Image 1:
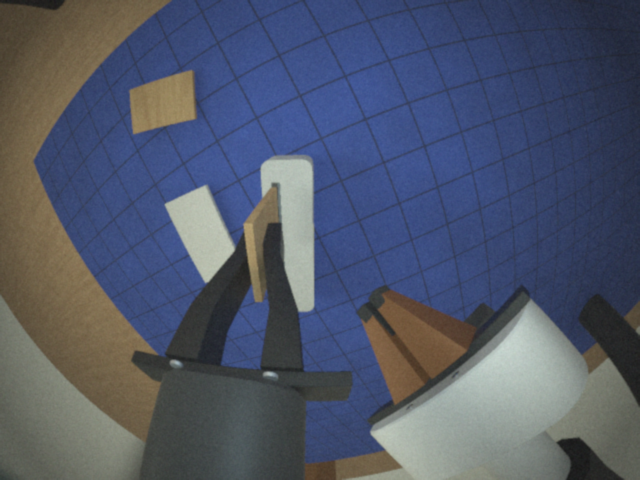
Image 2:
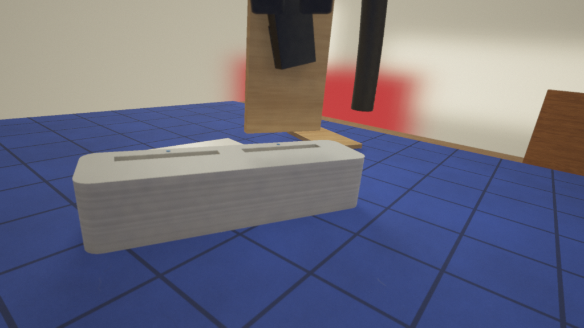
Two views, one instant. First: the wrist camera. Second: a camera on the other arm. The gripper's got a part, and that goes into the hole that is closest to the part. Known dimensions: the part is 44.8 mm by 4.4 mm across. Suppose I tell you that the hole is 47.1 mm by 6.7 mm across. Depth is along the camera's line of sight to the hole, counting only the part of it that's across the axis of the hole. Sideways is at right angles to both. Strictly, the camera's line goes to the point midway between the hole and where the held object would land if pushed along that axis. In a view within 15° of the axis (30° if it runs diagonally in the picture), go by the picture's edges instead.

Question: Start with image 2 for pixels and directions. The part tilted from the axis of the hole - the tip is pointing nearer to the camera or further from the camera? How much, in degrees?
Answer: 0 deg
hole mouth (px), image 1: (277, 212)
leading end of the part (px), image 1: (275, 217)
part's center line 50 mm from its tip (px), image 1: (261, 247)
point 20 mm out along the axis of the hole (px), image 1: (273, 221)
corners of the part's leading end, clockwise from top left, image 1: (270, 187), (276, 187), (280, 244), (274, 244)
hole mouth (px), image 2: (283, 147)
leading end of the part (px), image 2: (283, 131)
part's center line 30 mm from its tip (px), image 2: (287, 75)
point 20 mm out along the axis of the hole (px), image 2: (285, 112)
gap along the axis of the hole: 9.6 mm
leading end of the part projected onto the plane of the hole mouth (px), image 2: (282, 147)
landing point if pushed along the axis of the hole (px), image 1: (277, 212)
